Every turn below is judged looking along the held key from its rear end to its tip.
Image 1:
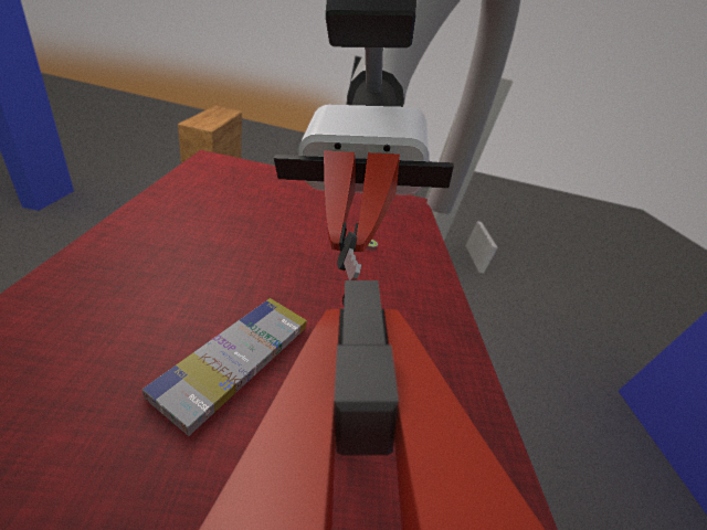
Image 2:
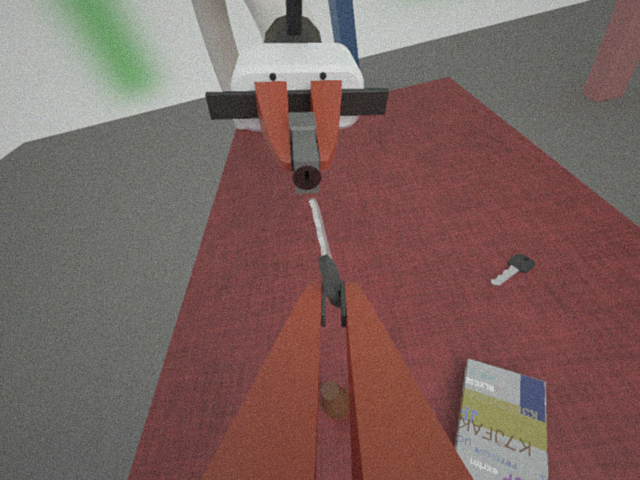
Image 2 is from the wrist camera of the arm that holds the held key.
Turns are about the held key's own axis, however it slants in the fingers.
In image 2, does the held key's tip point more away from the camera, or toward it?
away
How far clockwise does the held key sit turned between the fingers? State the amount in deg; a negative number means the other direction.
-19
